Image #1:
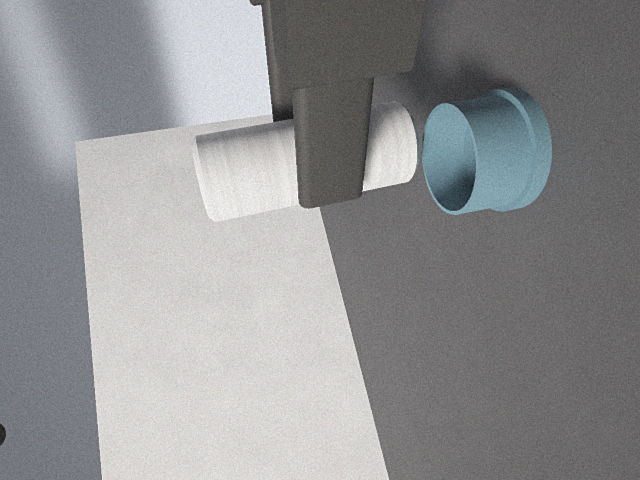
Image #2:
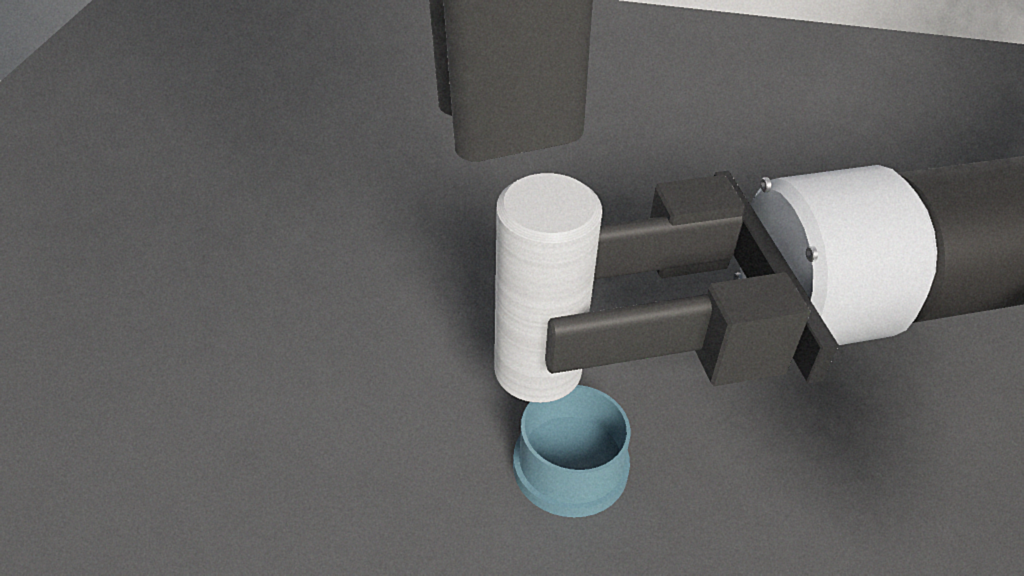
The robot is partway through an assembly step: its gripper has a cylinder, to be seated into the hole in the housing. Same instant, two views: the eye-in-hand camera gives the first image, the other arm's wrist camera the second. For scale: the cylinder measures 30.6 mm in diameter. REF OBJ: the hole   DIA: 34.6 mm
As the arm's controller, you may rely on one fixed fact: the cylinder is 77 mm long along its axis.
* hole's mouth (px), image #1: [446, 160]
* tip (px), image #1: [403, 141]
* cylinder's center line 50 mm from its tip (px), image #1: [276, 166]
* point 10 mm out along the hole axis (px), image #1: [419, 165]
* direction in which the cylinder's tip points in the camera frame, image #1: [0.96, -0.22, 0.17]
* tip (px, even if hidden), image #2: [537, 370]
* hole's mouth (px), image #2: [575, 427]
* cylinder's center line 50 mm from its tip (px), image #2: [544, 269]
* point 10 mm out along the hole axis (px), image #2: [578, 408]
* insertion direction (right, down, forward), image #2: [-0.03, 0.72, 0.70]
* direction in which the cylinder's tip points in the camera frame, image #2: [-0.02, 0.70, 0.72]
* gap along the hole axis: 0.005 m
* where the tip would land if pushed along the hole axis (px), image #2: [537, 379]
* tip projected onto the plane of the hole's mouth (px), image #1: [415, 140]
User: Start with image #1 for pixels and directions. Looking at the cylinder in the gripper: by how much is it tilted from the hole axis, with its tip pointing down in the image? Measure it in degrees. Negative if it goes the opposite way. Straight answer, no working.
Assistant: -1.6
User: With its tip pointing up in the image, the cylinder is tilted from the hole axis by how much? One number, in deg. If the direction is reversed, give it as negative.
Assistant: 1.6
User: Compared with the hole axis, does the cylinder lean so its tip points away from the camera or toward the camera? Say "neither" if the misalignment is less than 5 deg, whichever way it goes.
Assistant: neither
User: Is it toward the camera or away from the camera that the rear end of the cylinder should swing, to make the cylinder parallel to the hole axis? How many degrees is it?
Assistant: away, 0.6 deg
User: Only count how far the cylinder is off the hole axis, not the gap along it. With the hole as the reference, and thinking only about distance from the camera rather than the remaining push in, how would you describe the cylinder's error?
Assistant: Further from the camera than the target
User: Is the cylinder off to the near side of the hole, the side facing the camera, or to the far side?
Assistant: far
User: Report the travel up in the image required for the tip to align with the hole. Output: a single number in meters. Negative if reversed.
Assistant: -0.009
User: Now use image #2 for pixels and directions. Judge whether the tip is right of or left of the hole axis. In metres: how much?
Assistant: left, 0.015 m
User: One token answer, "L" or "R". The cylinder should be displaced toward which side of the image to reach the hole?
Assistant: R
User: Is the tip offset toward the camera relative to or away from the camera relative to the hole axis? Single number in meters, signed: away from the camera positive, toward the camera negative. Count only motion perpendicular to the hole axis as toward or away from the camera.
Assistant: 0.019
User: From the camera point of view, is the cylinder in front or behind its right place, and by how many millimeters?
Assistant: Behind, 19 mm
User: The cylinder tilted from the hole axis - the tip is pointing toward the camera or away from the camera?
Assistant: away
